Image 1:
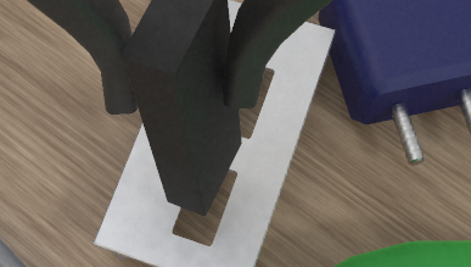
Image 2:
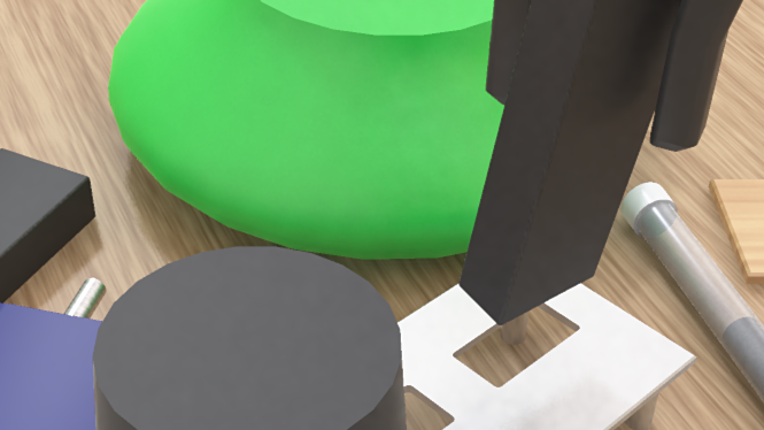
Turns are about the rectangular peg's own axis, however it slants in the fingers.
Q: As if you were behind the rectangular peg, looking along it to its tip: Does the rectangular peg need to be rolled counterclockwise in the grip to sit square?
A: Yes
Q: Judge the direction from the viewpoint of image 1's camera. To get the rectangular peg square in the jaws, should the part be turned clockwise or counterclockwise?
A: Counterclockwise
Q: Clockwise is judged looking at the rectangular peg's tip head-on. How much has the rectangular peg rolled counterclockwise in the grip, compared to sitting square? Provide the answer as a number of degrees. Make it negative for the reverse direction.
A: 28
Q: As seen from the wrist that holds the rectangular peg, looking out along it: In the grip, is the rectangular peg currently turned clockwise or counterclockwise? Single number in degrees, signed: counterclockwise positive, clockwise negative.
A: -28
